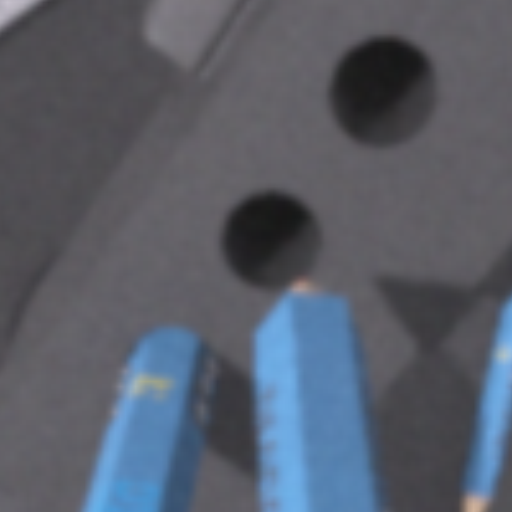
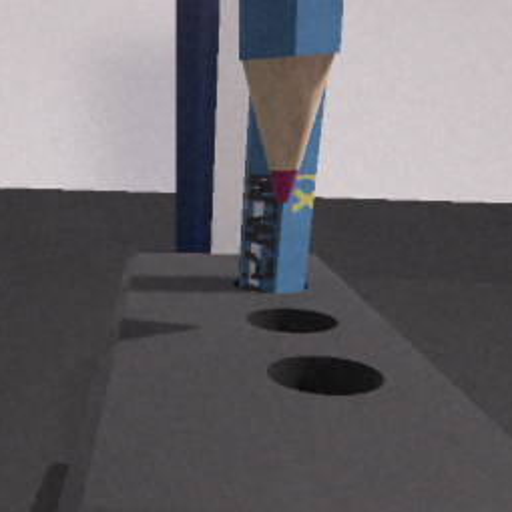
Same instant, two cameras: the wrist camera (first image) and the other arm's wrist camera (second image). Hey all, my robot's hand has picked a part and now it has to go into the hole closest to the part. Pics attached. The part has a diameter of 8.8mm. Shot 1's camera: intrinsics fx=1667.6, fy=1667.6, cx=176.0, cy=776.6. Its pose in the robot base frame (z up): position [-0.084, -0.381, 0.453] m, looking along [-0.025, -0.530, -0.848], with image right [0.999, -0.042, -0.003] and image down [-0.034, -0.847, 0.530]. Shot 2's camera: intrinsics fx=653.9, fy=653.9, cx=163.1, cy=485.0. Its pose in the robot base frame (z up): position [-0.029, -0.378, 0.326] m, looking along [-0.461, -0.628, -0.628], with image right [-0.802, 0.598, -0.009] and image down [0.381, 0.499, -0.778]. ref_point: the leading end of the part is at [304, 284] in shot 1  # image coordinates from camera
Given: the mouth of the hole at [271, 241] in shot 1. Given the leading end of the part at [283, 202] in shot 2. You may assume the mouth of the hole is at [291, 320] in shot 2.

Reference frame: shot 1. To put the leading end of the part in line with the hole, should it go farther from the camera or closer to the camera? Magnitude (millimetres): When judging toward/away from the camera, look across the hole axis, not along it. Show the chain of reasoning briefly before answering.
Shot 1: leading end at [304, 284], hole at [271, 241]
Shot 2: leading end at [283, 202], hole at [291, 320]
Let g be the gap along the axis, d the offset away from shot 1's camera, and s the offset to the right in shot 1
s ≈ 3.4 mm
In shot 1 it looks 3.0 mm out along the axis: 0.37 g + 0.93 d - 0.03 s = 3.0
In shot 2 it looks 10.3 mm out along the axis: 0.97 g + 0.2 d - 0.16 s = 10.3
Solving: g = 11.4 mm, d = -1.2 mm
=> 1.2 mm farther
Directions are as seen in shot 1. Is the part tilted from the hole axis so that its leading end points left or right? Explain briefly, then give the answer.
Leading end at [304, 284]
30 mm back along its center line: [320, 450]
If it were straight, that would be at [283, 451]
The difference has a component of 36.3 px right
At about 13.86 px/mm, that's 36.3 / 13.86 = 2.6 mm
Its tail end leans asin(2.6 / 30) = 5° that way, so its leading end points left
=> left
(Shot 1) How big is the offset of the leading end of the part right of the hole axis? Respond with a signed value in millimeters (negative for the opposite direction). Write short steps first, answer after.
Leading end at [304, 284], hole at [271, 241]
Gap along the axis ≈ 11.5 mm
Pushed straight in, it lands at [310, 233]
Its miss has a component of 37.5 px right
Scale that way ≈ 10.91 px/mm
Offset = 37.5 / 10.91 = 3.4 mm
=> 3.4
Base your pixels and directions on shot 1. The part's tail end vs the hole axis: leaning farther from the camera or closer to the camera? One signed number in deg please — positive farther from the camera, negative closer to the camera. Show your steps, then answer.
If it were straight, the part would be seen about 23° from end-on
It's seen about 23° from end-on
Its tail end leans 23 - 23 = 0°
=> 0
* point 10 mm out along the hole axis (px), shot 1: [263, 285]
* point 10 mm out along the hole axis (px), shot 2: [302, 216]
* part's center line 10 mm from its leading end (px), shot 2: [287, 73]
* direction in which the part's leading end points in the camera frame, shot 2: [0.06, 0.84, 0.54]
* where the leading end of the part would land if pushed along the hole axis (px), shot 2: [271, 327]
